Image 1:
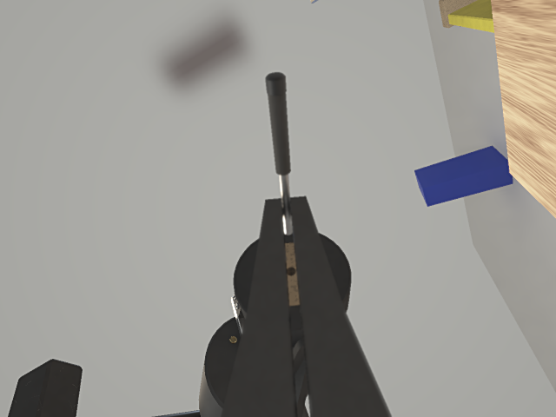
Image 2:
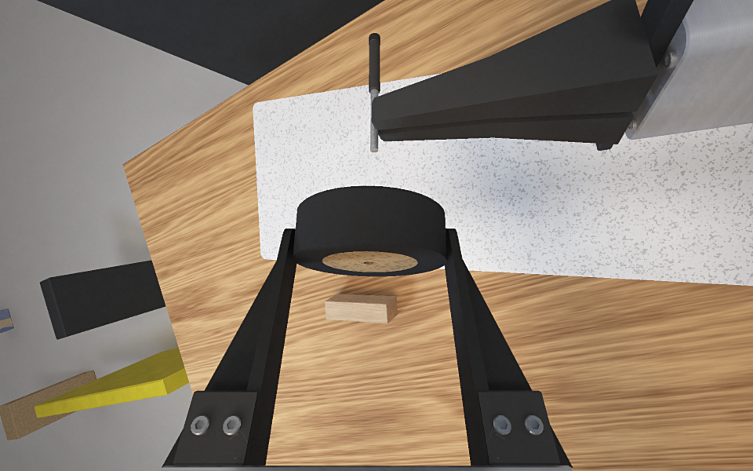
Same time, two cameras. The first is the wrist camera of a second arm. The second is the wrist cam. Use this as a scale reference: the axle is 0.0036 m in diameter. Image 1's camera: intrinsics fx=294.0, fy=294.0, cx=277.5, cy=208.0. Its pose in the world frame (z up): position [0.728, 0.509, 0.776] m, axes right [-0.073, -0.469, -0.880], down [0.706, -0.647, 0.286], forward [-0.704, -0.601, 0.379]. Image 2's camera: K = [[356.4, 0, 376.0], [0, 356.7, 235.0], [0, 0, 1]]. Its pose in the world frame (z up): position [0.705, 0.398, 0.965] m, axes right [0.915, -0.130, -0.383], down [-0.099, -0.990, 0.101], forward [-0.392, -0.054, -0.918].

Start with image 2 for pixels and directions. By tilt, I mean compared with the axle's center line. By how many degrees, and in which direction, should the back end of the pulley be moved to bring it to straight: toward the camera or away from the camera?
2.2°, toward the camera

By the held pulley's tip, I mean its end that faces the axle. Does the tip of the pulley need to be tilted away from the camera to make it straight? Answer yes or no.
yes

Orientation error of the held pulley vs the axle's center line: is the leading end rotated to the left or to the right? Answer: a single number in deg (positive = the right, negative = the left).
1.0
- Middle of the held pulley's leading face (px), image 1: [291, 271]
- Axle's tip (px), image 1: [288, 231]
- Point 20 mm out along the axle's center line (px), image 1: [290, 260]
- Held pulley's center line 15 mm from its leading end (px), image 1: [293, 287]
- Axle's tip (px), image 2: [374, 150]
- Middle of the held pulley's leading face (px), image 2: [371, 215]
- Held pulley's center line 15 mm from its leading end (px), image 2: [370, 251]
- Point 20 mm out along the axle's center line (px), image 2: [374, 192]
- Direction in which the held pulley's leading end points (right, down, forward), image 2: [0.02, -0.96, 0.29]
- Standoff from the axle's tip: 30.0 mm
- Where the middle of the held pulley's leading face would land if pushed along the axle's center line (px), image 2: [371, 150]
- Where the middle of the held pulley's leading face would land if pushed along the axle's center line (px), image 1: [287, 229]

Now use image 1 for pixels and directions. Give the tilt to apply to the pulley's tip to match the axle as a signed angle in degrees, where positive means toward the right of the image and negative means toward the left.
+1.8°

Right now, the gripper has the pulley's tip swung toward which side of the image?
Left

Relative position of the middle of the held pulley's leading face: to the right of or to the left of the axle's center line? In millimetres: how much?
Left, 0.4 mm
